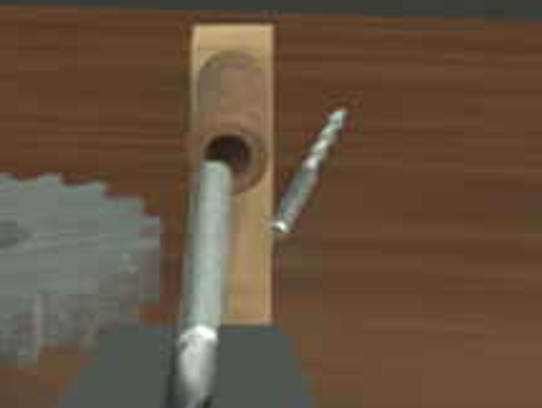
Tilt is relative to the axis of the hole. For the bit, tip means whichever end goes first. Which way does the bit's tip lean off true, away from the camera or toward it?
Toward
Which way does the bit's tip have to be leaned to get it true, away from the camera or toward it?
Away
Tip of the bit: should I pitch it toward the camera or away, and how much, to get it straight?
Away, 7°
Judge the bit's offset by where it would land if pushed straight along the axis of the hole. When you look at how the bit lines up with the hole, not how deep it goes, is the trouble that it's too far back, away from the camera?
No
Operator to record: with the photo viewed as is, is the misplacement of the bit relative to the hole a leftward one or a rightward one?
Leftward
